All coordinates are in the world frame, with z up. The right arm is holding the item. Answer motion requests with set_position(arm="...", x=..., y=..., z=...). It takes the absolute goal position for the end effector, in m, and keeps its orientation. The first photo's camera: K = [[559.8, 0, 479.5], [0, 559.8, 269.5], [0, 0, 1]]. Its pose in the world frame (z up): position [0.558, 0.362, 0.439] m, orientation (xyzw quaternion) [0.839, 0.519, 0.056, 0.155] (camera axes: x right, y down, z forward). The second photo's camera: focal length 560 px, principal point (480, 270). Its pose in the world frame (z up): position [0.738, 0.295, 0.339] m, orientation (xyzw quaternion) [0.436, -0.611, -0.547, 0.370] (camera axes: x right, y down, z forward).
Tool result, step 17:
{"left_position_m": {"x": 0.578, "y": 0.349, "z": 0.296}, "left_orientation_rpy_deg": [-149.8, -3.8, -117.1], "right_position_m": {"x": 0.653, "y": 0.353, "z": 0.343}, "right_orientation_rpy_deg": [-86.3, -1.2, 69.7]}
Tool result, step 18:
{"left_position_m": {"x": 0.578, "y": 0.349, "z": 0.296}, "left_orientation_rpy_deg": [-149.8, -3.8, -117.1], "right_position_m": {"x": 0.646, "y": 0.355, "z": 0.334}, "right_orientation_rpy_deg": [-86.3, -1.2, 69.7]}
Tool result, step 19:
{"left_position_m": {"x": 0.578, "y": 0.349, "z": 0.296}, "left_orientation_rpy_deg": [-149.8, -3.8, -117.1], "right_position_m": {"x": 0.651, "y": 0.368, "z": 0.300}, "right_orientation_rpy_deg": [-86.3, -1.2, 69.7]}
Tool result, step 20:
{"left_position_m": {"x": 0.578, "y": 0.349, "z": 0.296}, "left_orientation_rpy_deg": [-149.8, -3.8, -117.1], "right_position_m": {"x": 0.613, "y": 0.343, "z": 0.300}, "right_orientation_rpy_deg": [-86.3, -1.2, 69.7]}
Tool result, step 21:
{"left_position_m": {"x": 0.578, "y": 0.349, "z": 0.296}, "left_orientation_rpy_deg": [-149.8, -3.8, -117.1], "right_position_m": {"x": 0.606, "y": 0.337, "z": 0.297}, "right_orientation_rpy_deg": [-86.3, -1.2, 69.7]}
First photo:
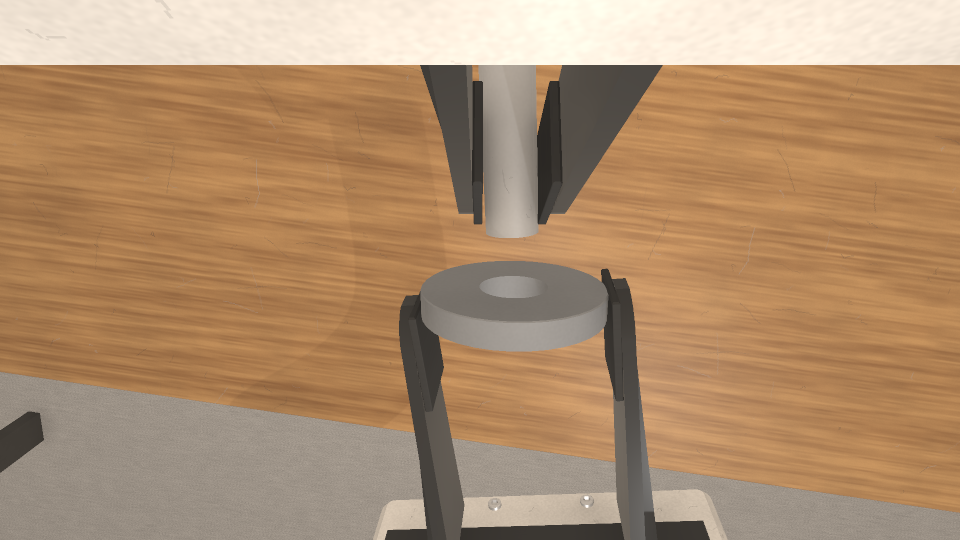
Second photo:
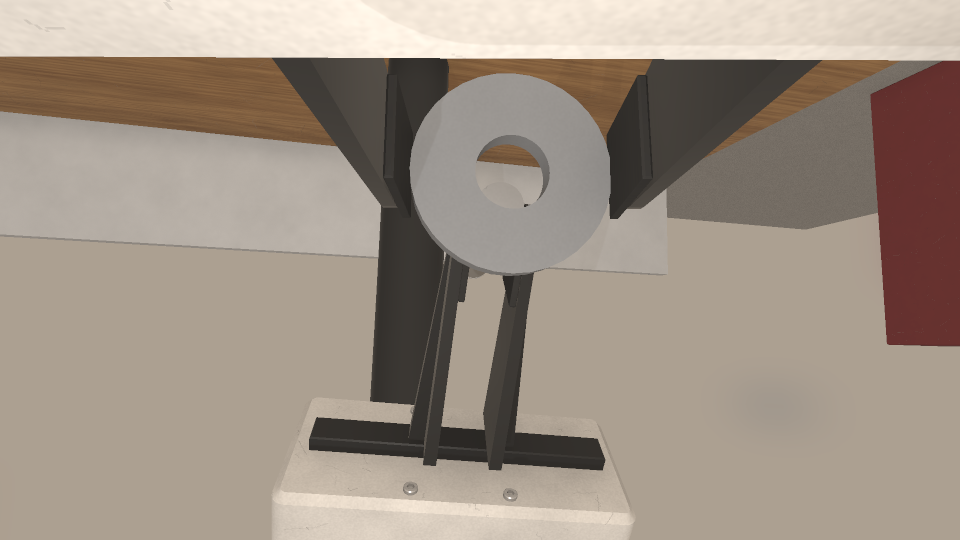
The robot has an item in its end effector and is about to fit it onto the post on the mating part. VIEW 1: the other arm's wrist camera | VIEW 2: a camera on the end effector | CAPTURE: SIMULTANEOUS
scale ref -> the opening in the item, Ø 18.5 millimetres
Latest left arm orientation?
[-149.8, -3.8, -117.1]
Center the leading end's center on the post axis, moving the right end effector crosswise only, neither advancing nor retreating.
set_position(arm="right", x=0.606, y=0.337, z=0.300)
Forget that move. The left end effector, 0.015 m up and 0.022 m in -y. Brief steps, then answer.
Now at {"x": 0.578, "y": 0.349, "z": 0.296}
Move by {"x": 0.000, "y": -0.022, "z": 0.015}
x: 0.578 + 0.000 = 0.578
y: 0.349 - 0.022 = 0.327
z: 0.296 + 0.015 = 0.311
Answer: set_position(arm="left", x=0.578, y=0.327, z=0.311)
